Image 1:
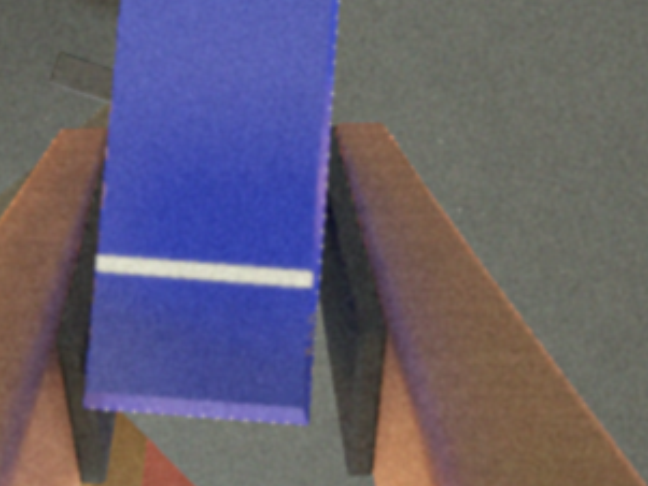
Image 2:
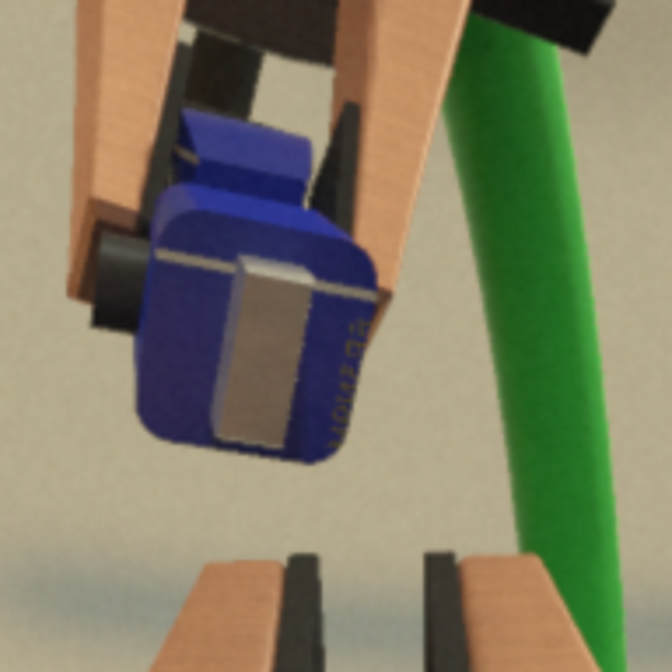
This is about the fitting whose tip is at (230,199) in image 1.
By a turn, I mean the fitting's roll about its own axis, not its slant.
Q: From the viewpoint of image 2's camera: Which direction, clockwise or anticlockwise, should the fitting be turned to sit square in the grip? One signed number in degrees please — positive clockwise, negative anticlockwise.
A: 6

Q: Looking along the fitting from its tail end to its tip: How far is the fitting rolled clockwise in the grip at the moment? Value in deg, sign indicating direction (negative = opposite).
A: 6

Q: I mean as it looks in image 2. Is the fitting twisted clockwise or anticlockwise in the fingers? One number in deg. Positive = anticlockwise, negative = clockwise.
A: 6

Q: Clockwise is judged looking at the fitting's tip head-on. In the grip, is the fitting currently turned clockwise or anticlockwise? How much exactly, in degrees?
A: 6° anticlockwise
